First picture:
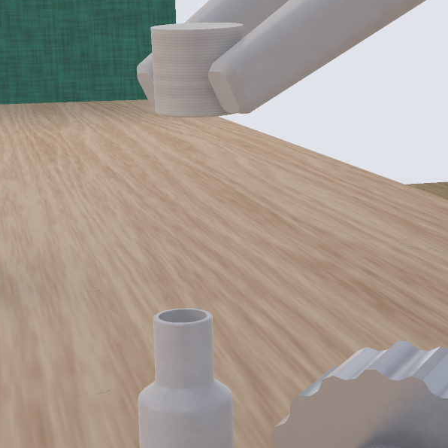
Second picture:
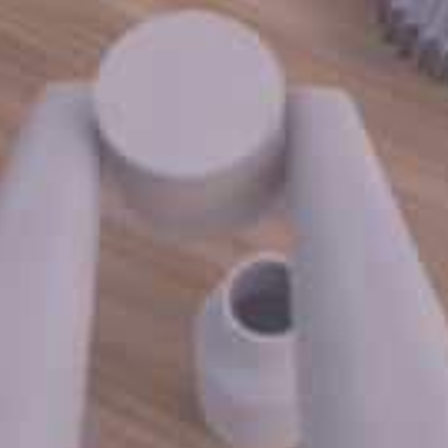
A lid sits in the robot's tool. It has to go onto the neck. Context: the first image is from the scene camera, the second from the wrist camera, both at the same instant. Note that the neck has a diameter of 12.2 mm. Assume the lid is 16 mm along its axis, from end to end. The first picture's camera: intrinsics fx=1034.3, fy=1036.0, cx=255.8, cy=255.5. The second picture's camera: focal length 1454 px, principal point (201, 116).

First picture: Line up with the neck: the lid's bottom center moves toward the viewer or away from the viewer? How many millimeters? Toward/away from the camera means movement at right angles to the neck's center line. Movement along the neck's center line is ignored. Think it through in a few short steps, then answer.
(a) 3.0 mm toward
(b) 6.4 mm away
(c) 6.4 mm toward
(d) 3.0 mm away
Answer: The first picture: bottom at (200, 110), neck at (182, 315)
The second picture: bottom at (199, 166), neck at (268, 297)
Let g be the gap along the axis, d the offset away from the first picture's camera, and s the offset to the right in the first picture
s ≈ 4.6 mm
In the first picture it looks 39.1 mm out along the axis: 0.96 g + 0.27 d = 39.1
In the second picture it looks -7.9 mm across the axis (right is positive): 0.84 d - 0.54 s = -7.9
Solving: g = 42.5 mm, d = -6.4 mm
Answer: b

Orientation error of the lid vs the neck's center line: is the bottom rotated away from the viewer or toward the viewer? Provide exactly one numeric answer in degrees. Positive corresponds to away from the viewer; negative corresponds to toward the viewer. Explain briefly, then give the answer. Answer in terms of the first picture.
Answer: If it were straight, the lid would be seen about 85° from end-on
It's seen about 81° from end-on
Its top leans 85 - 81 = 4° toward the viewer, so its bottom points away from the viewer
Answer: 4

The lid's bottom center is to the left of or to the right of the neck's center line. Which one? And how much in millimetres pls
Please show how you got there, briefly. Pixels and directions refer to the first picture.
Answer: Bottom at (200, 110), neck at (182, 315)
Gap along the axis ≈ 42.5 mm
Pushed straight on, it lands at (205, 324)
Its miss has a component of 22.9 px to the right
Scale that way ≈ 4.93 px/mm
Offset = 22.9 / 4.93 = 4.6 mm
Answer: Right, 4.6 mm
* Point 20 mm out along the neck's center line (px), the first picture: (179, 220)
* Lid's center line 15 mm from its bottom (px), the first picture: (197, 30)
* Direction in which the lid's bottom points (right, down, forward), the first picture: [0.03, 0.96, 0.29]
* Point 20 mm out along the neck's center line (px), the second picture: (272, 244)
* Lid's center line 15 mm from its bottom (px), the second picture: (188, 95)
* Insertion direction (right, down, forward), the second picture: [0.02, 0.42, 0.91]
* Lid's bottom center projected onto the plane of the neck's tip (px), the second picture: (206, 295)

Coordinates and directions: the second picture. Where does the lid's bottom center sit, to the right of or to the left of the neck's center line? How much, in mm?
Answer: Left, 7.9 mm
